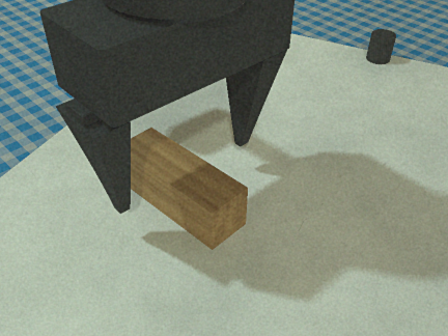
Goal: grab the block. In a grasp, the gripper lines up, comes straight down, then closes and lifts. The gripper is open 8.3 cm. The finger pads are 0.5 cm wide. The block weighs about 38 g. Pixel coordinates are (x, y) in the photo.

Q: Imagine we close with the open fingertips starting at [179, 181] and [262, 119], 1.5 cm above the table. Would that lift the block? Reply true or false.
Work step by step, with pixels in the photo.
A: Way in: a finger hits the block at [180, 166].
Answer: false
